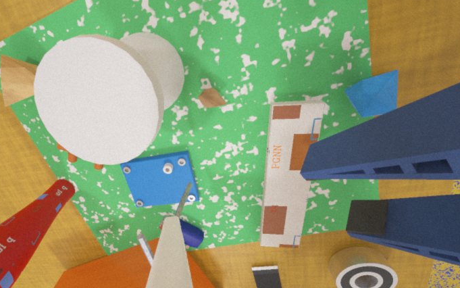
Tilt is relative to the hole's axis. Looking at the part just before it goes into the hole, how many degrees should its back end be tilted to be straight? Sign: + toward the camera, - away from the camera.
+8°

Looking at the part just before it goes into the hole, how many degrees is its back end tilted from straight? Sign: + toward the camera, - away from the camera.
-8°

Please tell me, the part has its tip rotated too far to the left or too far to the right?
Too far to the right.

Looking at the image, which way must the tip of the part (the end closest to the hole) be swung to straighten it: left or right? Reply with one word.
left

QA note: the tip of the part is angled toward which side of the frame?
Right

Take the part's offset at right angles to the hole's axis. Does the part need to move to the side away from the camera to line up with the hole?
Yes

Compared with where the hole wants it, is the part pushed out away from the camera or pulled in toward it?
Pulled in

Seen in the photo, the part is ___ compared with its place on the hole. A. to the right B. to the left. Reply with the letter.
A
